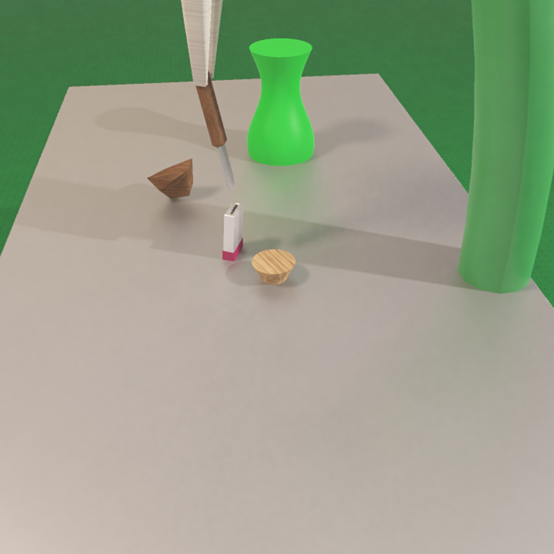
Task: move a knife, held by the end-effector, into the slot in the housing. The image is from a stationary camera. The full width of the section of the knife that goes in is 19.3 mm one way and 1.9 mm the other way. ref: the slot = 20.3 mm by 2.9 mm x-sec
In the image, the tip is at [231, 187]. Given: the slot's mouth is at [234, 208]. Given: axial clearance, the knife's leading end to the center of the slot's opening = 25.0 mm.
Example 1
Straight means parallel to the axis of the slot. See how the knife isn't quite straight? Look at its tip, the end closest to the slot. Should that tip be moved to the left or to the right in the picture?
Left
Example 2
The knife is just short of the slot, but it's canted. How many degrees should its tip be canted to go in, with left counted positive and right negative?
+16.0°
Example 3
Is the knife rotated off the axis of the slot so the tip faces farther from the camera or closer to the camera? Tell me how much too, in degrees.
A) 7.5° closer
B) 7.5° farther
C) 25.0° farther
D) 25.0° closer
A
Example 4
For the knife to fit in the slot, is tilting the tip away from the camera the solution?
Yes
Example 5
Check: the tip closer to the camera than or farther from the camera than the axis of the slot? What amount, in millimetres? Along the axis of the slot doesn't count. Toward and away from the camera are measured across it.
2 mm closer
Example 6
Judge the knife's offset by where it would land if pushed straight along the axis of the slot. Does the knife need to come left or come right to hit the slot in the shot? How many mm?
Right, 3 mm
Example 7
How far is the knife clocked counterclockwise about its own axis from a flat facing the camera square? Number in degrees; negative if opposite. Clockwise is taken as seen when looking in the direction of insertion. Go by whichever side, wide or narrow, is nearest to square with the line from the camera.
-21.3
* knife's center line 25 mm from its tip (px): [225, 162]
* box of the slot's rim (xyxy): [229, 203, 238, 214]
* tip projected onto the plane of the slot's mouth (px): [231, 209]
